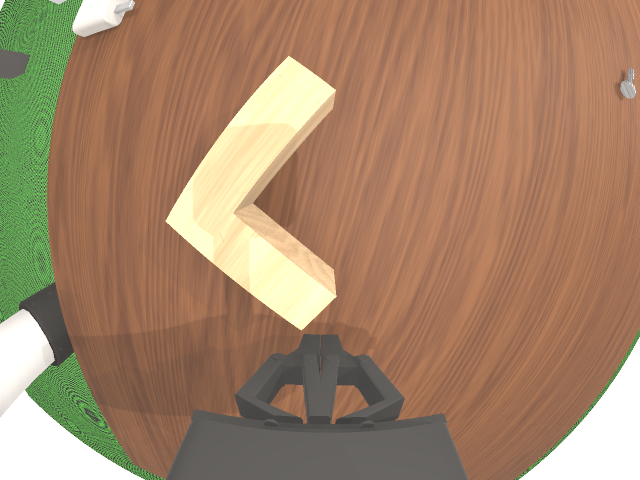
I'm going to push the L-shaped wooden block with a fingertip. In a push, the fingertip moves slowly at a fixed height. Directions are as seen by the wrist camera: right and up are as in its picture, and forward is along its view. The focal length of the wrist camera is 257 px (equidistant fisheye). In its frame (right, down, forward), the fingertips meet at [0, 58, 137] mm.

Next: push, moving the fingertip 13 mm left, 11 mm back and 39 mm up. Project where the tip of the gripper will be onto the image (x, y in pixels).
[293, 278]

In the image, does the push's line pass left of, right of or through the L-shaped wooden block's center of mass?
Through it

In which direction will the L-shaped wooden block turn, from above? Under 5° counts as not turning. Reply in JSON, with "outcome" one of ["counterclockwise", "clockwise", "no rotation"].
{"outcome": "no rotation"}

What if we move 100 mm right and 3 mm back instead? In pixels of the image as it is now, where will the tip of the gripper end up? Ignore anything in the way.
[479, 332]

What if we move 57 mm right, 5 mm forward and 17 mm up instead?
[416, 310]

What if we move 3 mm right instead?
[326, 343]
